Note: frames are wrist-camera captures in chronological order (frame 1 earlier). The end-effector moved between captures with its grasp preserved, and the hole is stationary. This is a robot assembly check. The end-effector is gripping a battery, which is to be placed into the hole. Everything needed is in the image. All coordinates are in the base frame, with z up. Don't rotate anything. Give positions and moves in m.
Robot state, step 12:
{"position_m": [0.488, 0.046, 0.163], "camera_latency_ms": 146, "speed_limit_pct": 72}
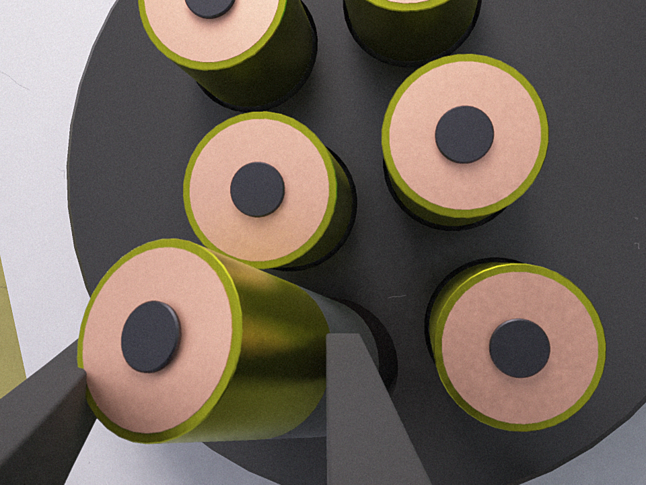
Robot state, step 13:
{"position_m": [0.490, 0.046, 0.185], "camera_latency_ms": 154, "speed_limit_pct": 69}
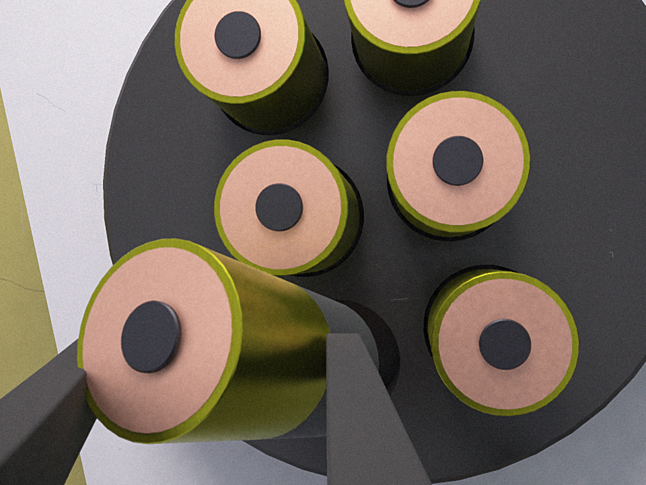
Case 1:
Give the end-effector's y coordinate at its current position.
0.046 m

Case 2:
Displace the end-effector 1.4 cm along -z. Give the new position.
[0.490, 0.046, 0.171]

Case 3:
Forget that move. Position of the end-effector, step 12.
[0.488, 0.046, 0.163]
